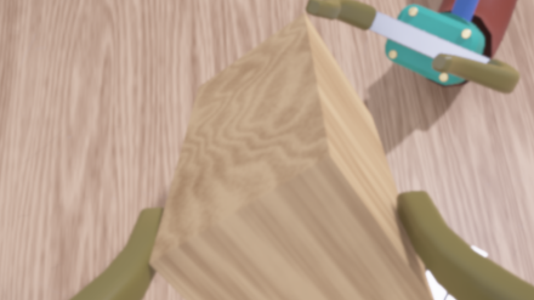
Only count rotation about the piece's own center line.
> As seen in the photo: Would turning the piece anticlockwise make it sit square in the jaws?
no
